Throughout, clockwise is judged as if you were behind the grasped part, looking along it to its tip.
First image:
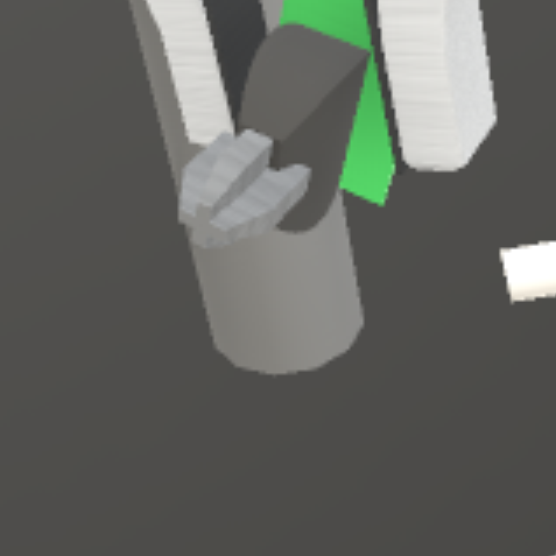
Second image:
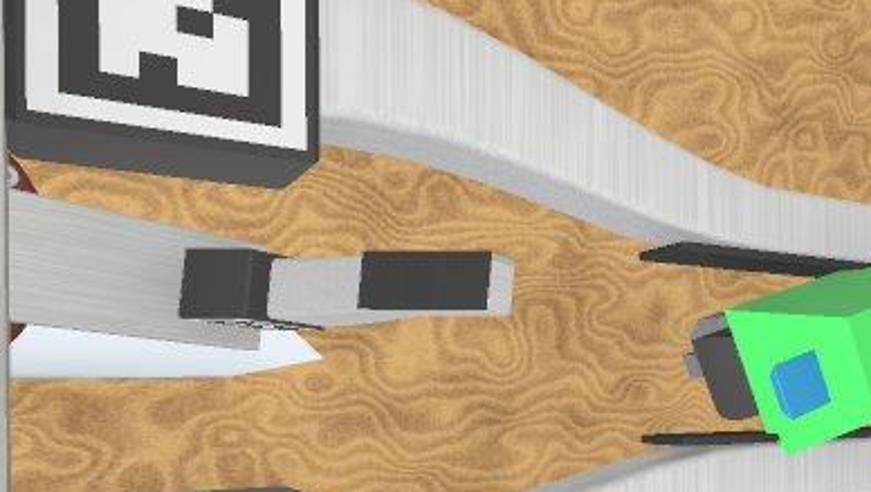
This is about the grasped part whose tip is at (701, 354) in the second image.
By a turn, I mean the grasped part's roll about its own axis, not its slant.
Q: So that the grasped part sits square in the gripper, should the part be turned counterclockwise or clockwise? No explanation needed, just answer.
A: Clockwise
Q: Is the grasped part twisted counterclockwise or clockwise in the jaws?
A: Counterclockwise
